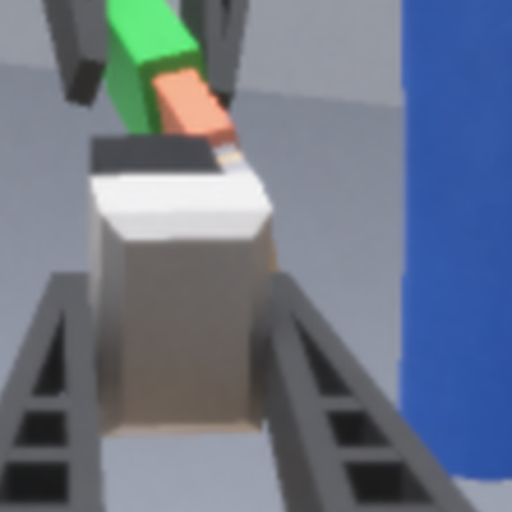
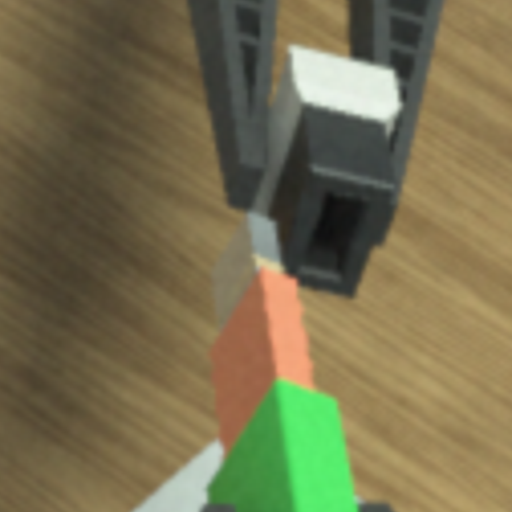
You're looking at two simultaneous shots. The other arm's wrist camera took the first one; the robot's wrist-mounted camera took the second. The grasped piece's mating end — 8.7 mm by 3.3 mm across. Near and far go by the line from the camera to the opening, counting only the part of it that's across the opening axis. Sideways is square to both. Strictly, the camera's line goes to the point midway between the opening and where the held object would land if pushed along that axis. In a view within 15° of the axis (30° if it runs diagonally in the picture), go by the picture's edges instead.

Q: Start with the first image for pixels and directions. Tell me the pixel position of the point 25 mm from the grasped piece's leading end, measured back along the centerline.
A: (202, 156)
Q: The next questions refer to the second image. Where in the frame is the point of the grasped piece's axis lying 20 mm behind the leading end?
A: (257, 351)
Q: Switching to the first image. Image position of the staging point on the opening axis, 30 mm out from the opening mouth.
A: (111, 120)
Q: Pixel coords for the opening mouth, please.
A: (146, 218)
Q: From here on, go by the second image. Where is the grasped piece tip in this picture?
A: (242, 245)
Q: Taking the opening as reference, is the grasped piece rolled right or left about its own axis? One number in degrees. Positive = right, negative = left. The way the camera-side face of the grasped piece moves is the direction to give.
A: 12
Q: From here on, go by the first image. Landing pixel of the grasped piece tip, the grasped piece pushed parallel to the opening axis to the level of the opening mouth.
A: (258, 245)
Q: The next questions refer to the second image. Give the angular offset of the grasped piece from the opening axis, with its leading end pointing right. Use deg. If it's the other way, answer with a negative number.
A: -3
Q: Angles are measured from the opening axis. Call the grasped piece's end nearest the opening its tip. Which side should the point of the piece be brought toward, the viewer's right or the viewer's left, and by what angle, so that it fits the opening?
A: The viewer's right, 3°
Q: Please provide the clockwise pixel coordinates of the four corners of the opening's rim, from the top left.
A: (327, 193), (366, 202), (339, 277), (301, 268)
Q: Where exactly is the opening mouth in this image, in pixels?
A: (333, 236)
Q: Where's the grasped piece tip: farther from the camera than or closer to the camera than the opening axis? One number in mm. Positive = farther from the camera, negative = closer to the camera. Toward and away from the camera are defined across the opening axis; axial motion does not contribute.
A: -1.0
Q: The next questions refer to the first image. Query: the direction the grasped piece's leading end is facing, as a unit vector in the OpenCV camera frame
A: [0.13, 0.33, -0.93]
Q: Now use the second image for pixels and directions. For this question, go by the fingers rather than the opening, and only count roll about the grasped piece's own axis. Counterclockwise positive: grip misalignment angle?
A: -27°
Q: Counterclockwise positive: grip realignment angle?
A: +27°
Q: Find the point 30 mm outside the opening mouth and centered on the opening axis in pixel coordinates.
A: (353, 395)
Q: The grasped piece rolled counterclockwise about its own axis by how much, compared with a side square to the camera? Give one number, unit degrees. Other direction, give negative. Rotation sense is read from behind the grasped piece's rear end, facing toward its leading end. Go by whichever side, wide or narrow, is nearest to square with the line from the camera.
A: -35
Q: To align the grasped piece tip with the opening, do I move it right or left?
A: right
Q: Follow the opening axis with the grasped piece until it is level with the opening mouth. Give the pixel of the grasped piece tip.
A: (241, 237)
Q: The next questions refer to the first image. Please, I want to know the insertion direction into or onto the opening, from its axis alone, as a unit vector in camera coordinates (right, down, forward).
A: [0.08, 0.34, -0.94]
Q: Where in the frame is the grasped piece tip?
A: (255, 239)
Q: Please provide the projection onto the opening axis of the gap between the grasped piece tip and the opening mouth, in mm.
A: 1.6
